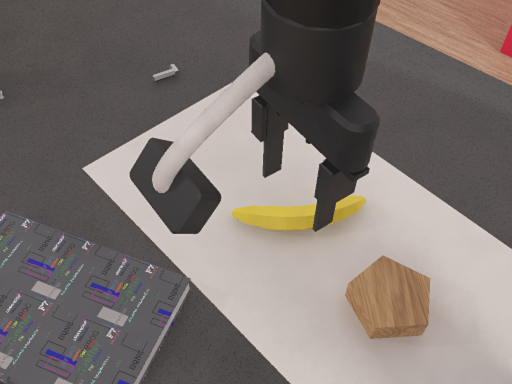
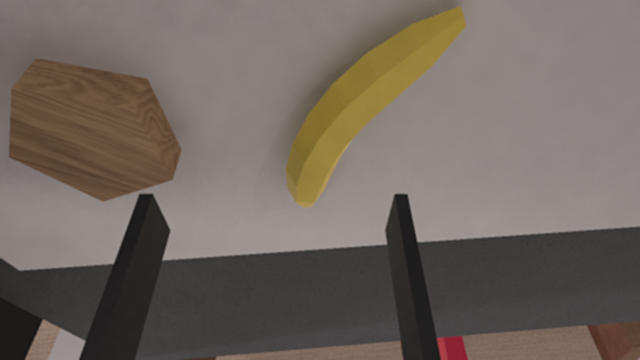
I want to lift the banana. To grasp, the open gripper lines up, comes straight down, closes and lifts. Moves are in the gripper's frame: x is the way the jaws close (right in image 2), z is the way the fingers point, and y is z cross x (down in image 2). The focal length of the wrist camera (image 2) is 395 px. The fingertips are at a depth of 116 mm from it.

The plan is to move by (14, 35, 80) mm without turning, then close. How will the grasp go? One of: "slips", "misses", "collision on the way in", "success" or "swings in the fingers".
success

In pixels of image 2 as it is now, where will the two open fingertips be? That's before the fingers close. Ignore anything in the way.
(251, 119) and (385, 120)

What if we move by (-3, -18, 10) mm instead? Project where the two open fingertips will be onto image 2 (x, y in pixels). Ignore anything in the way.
(142, 142) and (383, 143)

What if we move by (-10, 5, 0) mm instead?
(133, 220) and (353, 220)

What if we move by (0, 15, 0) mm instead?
(176, 239) and (381, 238)

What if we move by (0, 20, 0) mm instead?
(180, 246) and (379, 246)
